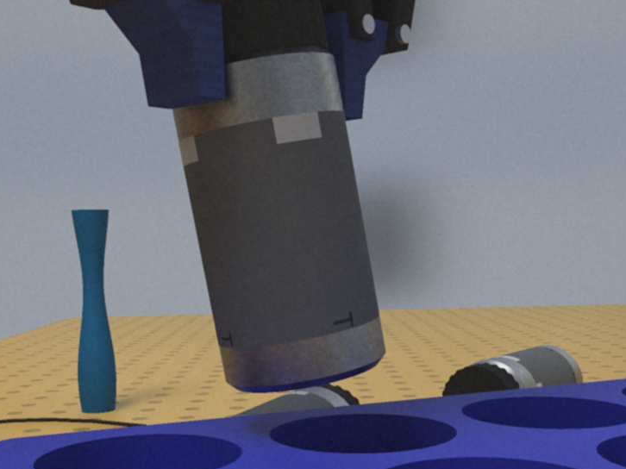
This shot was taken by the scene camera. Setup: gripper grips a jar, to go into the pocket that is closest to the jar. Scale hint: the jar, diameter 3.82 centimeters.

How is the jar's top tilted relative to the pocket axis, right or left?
left
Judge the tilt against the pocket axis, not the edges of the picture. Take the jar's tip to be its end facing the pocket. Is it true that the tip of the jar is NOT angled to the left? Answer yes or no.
yes
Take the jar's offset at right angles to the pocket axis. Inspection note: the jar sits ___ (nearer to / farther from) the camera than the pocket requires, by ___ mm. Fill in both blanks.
Farther from, 5.3 mm
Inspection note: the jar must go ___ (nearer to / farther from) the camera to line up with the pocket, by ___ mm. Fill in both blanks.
Nearer to, 5.3 mm
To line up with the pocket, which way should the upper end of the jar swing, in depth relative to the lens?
Away from the lens
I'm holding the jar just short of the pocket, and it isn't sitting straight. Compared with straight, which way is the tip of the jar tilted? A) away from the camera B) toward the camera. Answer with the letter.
A
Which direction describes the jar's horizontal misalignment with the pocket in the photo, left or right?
Left
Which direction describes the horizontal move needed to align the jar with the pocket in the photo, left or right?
Right
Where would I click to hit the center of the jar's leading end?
(307, 373)
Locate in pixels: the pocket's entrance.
(362, 431)
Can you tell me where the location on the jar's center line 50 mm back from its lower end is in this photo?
(267, 162)
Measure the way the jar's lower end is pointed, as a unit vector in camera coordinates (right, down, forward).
[0.18, 0.98, 0.11]
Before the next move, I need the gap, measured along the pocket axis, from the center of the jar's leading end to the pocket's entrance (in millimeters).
13.0 mm
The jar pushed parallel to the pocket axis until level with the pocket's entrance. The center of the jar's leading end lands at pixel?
(308, 427)
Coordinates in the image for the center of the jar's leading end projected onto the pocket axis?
(361, 375)
